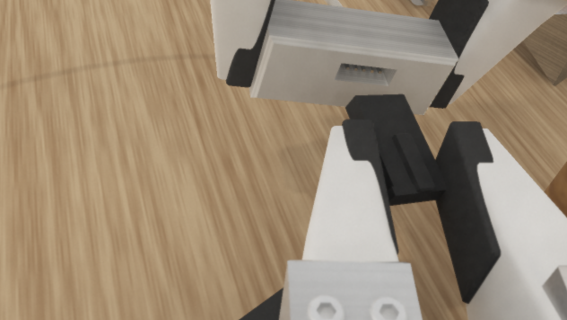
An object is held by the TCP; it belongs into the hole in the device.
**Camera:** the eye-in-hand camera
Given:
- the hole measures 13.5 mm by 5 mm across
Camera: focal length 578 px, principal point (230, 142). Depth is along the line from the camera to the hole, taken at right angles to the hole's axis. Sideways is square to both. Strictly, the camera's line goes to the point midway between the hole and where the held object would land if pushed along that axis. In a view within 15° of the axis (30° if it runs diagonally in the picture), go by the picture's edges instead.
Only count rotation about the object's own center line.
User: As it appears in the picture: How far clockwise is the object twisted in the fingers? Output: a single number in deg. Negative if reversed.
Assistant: 19

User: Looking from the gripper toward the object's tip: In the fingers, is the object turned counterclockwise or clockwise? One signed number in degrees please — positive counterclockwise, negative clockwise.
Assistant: -19
